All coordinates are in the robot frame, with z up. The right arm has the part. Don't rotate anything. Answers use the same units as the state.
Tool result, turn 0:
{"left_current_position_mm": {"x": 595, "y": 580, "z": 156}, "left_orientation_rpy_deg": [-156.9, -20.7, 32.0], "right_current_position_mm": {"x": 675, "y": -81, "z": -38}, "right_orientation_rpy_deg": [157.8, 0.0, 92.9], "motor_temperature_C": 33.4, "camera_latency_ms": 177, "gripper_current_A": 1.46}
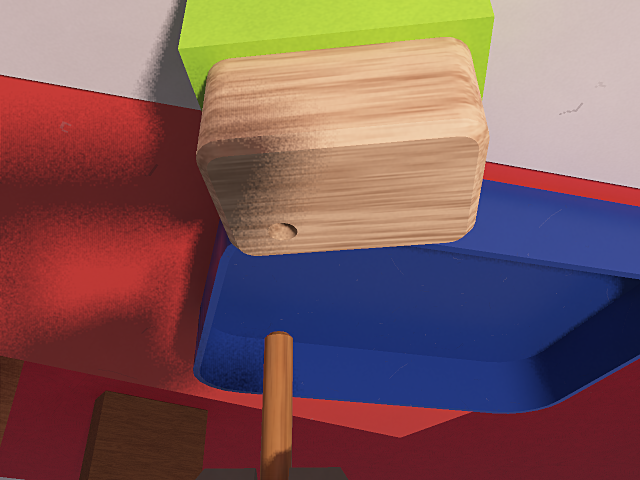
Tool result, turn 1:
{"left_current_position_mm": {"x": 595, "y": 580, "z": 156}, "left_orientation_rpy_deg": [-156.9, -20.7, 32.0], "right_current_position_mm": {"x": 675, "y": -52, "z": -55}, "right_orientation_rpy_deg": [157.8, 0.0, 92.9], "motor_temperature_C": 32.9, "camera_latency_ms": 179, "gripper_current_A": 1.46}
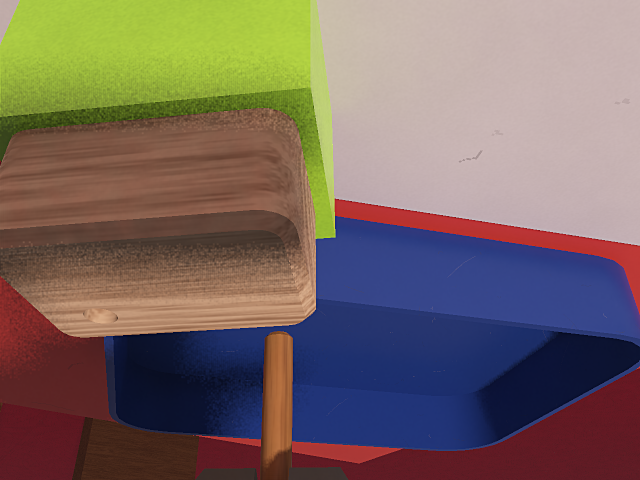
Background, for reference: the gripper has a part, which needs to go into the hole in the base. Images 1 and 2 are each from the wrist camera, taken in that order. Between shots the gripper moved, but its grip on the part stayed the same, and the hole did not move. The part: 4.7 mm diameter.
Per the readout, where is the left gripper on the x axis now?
595

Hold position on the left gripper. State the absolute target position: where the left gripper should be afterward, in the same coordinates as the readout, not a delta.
{"x": 595, "y": 580, "z": 156}
